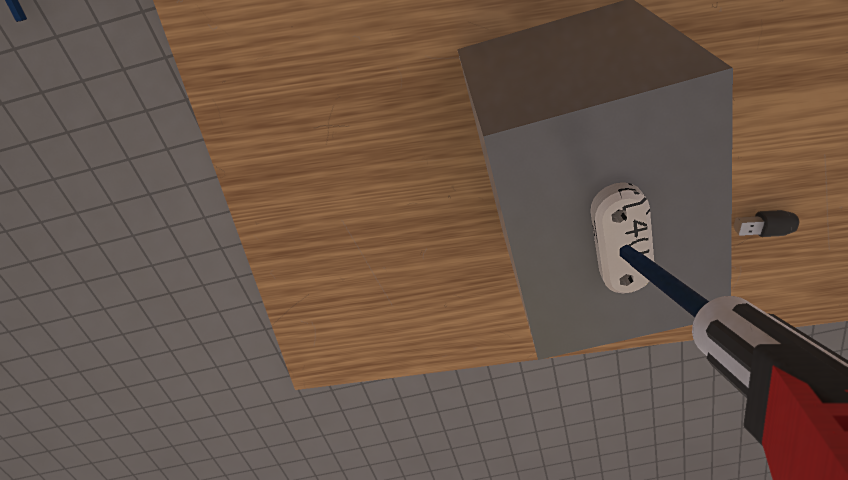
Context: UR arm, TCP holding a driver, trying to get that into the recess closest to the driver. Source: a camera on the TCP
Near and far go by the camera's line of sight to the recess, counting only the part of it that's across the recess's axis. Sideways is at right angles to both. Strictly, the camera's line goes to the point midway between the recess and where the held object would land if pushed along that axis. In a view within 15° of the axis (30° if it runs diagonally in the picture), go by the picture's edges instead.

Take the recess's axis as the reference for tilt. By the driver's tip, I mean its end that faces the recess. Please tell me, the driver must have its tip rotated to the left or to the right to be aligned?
To the right.

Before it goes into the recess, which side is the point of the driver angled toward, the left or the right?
It's angled toward the left.

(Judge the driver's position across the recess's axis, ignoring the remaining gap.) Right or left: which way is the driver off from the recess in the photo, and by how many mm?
Left, 3.7 mm

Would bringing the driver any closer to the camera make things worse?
No

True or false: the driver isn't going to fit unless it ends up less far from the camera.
True

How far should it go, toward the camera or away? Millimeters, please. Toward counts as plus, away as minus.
+2.0 mm

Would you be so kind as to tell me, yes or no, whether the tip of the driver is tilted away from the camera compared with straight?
Yes

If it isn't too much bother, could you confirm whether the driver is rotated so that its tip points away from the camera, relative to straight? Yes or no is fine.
Yes

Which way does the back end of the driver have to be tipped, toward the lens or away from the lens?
Away from the lens

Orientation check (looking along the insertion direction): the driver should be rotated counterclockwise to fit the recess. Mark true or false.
True
